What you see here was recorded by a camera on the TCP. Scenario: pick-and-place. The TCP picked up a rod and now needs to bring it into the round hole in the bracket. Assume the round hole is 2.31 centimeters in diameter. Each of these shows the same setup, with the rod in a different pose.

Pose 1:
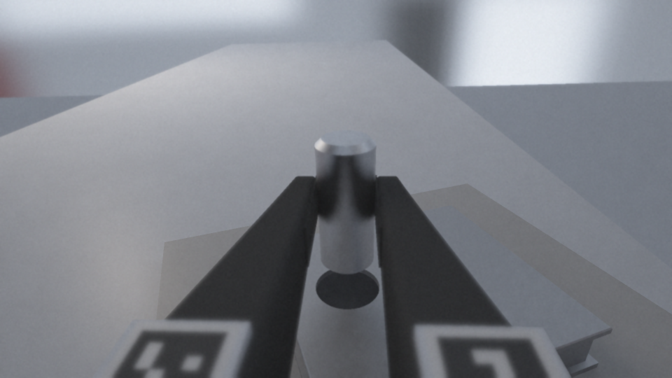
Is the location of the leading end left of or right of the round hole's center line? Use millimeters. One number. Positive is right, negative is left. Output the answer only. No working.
0

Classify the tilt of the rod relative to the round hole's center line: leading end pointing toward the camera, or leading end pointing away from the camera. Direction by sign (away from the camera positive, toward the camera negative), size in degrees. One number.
0
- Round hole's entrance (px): (347, 286)
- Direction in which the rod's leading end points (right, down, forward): [0.03, 0.90, 0.44]

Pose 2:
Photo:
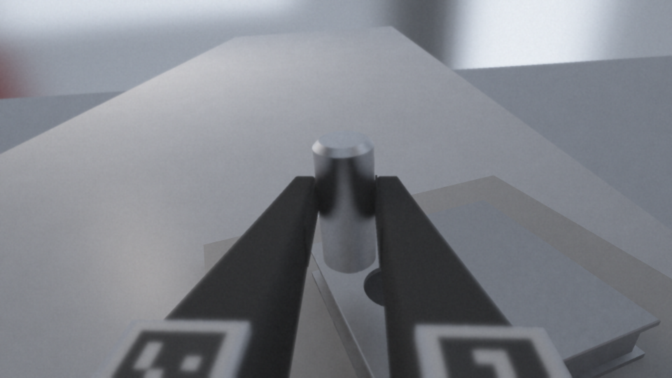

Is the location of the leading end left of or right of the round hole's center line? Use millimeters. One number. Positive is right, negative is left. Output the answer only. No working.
-16

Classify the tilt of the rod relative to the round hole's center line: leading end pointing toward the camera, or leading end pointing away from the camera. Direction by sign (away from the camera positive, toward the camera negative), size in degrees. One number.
0
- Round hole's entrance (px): (394, 285)
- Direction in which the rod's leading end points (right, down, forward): [0.06, 0.88, 0.47]

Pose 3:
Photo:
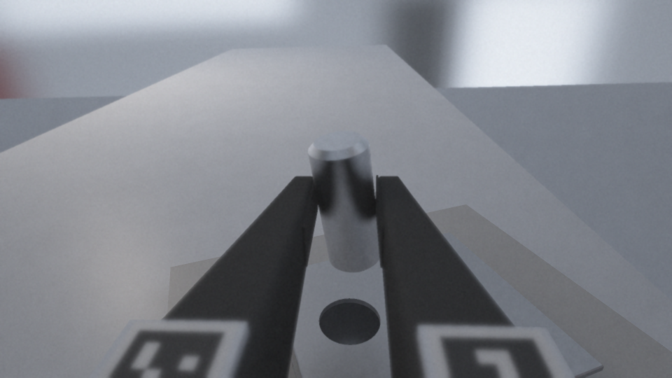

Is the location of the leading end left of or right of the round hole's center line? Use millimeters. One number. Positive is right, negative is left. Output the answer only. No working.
2

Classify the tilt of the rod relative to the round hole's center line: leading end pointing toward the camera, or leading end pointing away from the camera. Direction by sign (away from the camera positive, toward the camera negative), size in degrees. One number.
4
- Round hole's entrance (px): (349, 319)
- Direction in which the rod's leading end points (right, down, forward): [0.14, 0.86, 0.49]

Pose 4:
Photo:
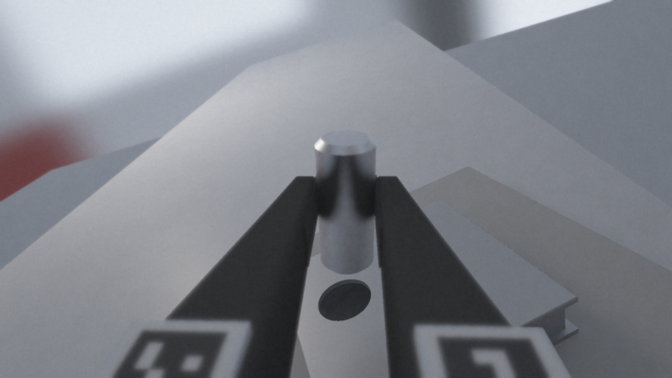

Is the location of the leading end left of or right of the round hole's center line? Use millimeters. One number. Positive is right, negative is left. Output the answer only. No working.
6
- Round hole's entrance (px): (344, 298)
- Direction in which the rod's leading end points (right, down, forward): [0.03, 0.90, 0.44]

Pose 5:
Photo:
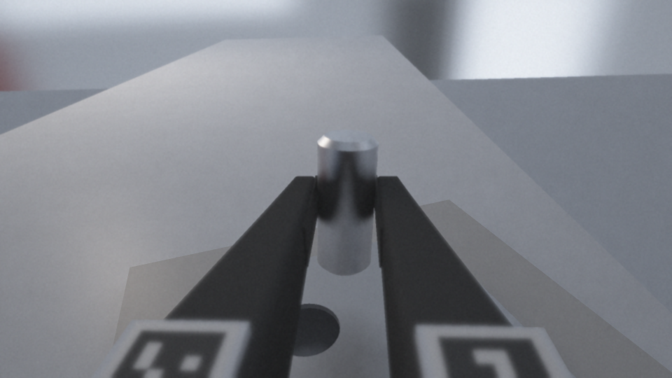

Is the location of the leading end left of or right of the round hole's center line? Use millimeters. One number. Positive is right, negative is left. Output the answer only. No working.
14

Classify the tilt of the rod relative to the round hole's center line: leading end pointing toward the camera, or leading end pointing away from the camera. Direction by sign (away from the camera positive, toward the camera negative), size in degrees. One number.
-5
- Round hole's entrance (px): (306, 328)
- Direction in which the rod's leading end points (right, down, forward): [-0.02, 0.92, 0.39]

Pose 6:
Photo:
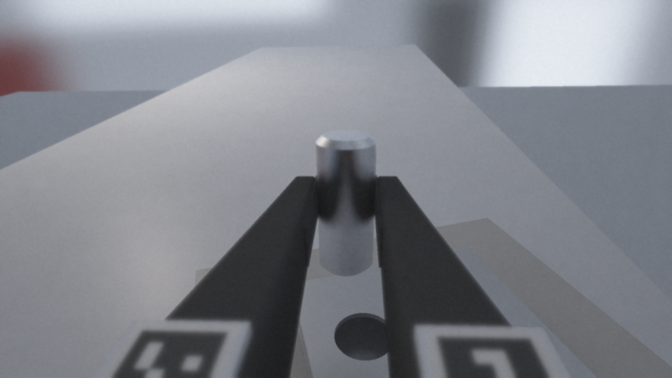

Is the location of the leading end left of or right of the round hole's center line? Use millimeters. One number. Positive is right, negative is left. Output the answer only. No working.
-6

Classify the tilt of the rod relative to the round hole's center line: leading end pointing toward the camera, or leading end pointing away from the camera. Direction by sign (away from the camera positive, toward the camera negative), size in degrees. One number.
-5
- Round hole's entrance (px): (364, 335)
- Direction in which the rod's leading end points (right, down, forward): [0.01, 0.93, 0.37]

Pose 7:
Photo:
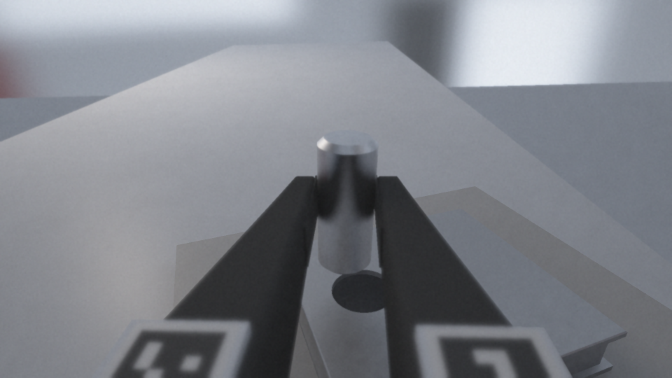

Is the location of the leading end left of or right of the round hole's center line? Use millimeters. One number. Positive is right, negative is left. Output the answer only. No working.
-7

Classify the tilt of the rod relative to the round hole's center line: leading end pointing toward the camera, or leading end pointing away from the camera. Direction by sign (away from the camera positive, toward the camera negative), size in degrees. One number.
0
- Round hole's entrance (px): (363, 289)
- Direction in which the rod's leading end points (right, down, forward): [-0.01, 0.90, 0.44]
